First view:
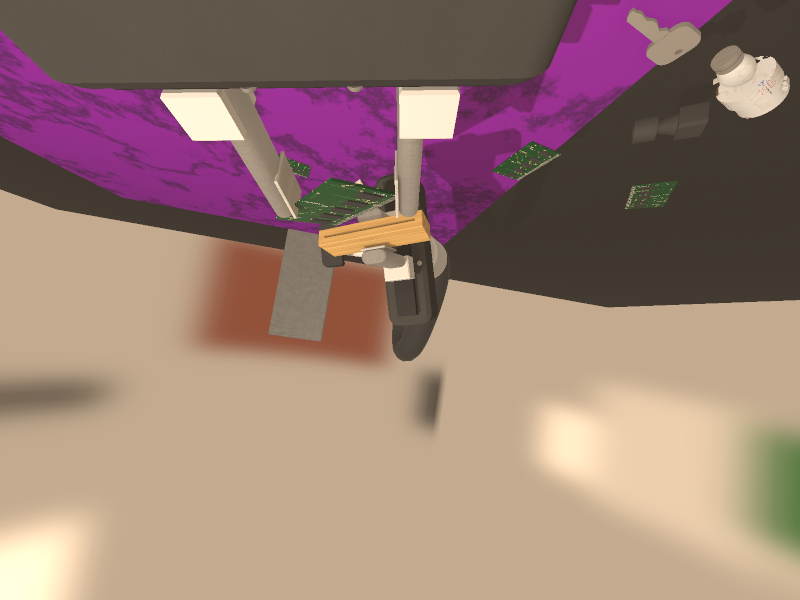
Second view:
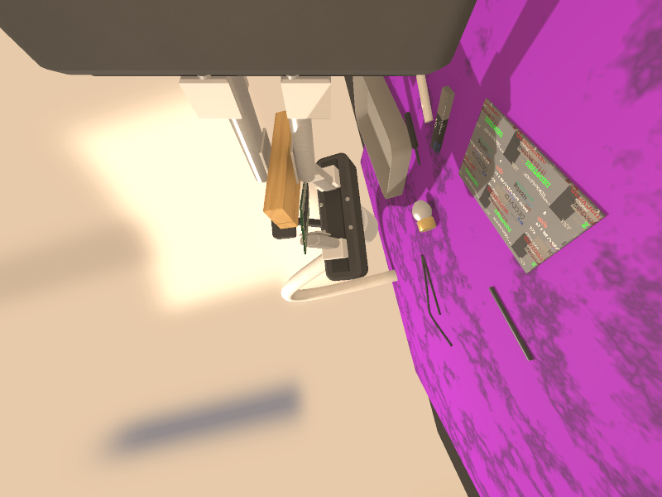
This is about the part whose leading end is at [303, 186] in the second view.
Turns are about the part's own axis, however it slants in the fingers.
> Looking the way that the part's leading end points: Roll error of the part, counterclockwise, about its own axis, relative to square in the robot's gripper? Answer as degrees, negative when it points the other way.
6
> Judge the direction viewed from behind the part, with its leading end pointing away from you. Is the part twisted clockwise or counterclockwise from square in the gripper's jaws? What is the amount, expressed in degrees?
Counterclockwise, 6°
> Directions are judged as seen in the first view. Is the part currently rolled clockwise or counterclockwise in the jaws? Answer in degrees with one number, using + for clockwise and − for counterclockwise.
-6
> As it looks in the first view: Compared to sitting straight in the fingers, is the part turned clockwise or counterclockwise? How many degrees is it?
Counterclockwise, 6°
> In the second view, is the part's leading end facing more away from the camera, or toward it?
Toward
